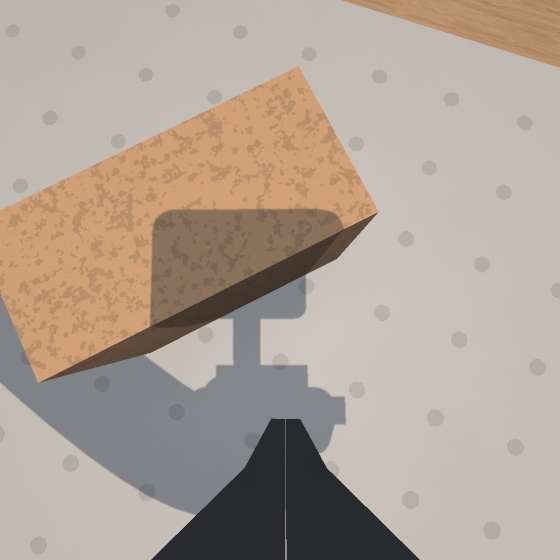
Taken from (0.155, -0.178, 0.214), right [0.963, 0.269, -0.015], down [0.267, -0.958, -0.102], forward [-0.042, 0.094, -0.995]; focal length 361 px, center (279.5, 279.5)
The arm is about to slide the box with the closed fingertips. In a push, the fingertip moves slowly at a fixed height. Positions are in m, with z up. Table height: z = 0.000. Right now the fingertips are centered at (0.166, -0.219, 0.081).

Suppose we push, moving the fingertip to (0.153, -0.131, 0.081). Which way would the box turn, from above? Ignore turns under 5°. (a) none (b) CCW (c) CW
b

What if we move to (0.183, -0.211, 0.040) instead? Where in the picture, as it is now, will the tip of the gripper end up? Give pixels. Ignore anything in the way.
(326, 401)

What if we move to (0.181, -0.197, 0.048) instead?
(331, 373)
